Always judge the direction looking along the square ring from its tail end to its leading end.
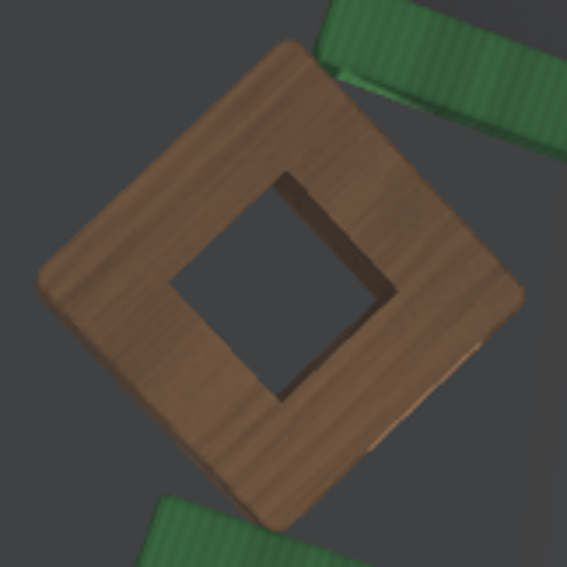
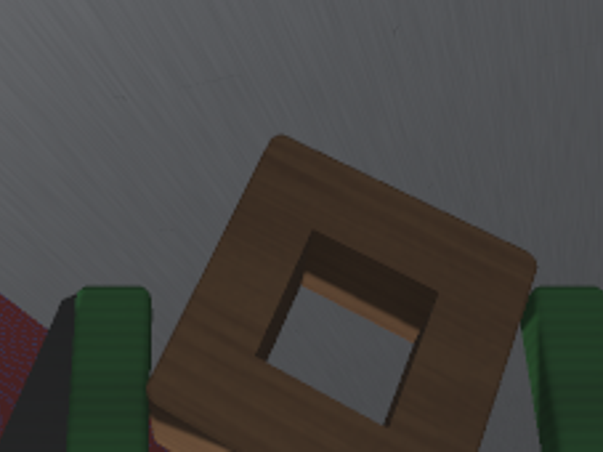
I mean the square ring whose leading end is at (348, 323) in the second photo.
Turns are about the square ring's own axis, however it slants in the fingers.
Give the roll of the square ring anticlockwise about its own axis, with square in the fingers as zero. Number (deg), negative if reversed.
27.3
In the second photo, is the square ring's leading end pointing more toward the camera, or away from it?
Toward
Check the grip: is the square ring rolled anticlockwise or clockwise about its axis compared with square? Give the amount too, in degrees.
27.3° anticlockwise
